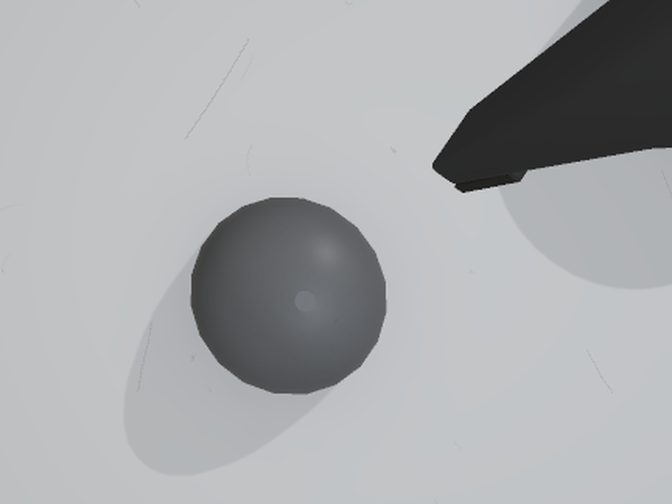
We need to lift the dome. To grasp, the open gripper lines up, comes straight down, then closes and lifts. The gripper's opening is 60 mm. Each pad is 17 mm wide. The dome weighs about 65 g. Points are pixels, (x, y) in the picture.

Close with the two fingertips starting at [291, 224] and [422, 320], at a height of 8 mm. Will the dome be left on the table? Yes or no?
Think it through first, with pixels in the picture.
Way in: a finger hits the dome at [289, 239].
Answer: Yes
